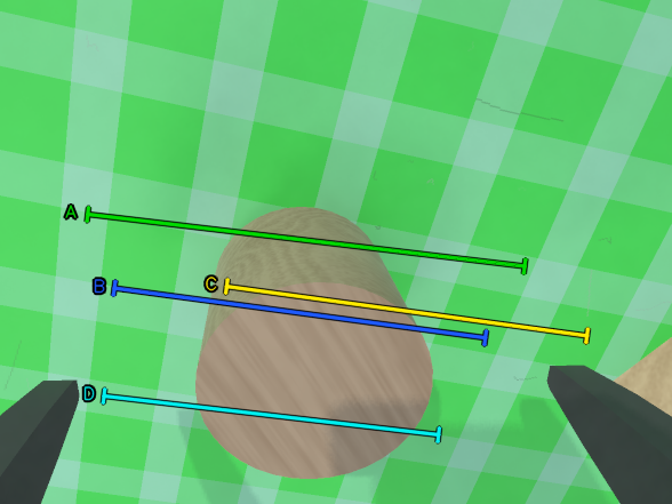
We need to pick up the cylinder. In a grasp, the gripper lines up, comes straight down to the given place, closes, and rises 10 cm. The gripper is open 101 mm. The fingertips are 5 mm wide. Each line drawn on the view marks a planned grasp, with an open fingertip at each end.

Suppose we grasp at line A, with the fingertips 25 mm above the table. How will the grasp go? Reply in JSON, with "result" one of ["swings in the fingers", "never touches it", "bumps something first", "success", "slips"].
{"result": "slips"}
